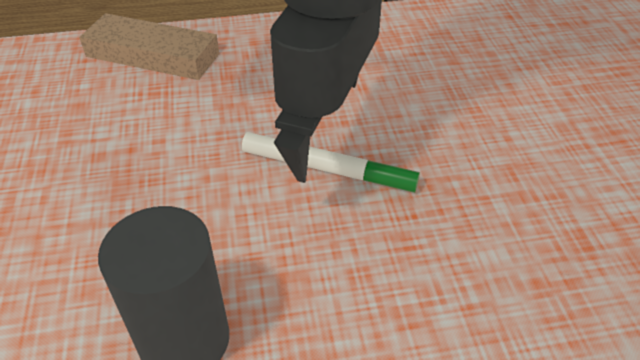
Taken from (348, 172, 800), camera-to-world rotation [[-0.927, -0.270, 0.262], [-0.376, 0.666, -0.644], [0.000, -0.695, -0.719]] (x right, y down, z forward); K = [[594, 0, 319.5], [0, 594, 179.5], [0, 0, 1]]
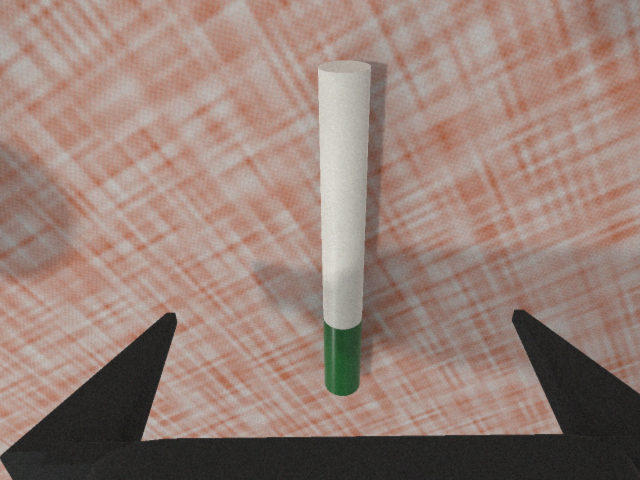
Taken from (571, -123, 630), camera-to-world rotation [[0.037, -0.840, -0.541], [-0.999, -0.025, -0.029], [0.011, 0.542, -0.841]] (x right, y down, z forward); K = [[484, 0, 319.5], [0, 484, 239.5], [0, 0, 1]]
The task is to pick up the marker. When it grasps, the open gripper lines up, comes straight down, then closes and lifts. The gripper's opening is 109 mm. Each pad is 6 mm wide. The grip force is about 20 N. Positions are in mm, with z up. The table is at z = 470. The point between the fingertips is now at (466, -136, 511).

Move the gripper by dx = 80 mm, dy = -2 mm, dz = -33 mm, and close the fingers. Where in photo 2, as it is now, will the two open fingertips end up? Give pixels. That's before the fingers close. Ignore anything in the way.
(177, 33) and (550, 32)

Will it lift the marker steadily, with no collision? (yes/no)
no

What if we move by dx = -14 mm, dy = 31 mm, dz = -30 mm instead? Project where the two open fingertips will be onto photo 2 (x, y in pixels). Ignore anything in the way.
(120, 291) and (399, 289)

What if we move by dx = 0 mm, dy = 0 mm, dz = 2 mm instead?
(175, 321) and (514, 318)
